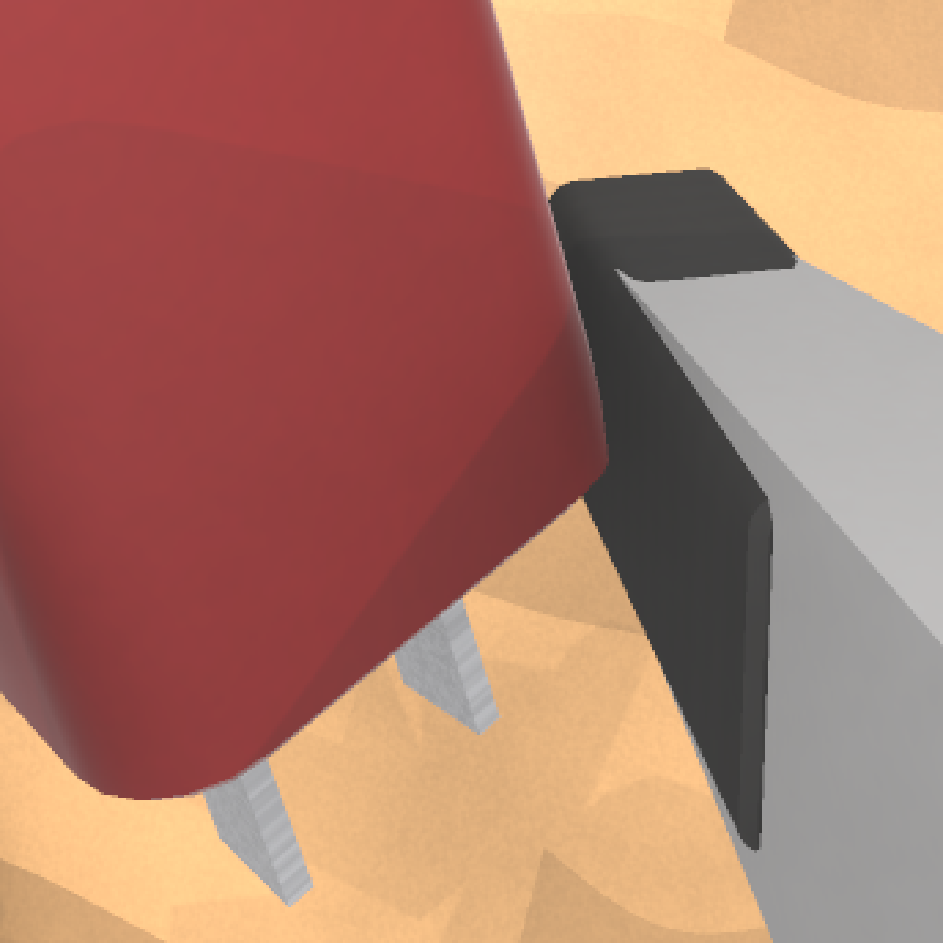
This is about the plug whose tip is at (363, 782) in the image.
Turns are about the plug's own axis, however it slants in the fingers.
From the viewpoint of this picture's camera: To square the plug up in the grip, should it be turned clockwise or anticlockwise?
Clockwise

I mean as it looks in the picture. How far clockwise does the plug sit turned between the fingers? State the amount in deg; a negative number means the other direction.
-30.7

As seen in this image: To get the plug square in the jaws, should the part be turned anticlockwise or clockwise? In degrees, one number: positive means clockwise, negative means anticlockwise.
30.7
